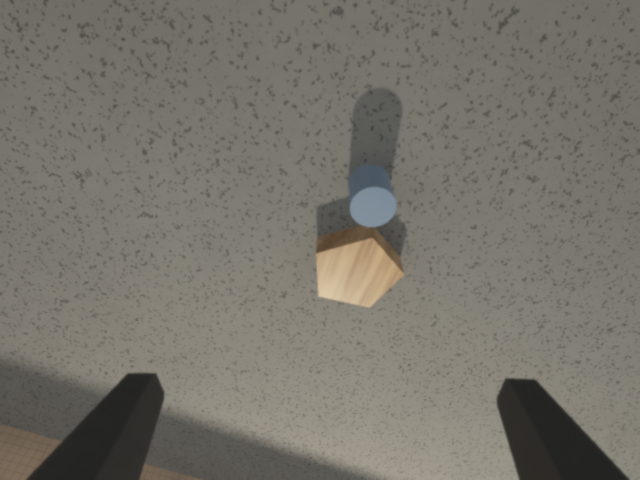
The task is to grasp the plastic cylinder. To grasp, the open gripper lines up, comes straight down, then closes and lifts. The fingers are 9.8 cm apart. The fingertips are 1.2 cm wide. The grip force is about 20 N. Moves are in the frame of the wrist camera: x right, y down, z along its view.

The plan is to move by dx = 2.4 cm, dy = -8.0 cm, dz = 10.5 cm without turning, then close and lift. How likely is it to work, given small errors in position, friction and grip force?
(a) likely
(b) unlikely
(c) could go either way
c

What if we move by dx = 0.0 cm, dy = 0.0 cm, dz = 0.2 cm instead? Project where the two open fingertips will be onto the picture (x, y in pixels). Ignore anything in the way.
[165, 380] and [498, 385]

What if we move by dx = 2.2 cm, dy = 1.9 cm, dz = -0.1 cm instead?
[234, 450] and [578, 457]

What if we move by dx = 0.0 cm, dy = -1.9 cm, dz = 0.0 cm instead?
[160, 317] and [500, 321]

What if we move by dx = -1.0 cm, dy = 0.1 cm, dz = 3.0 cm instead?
[167, 354] and [435, 358]
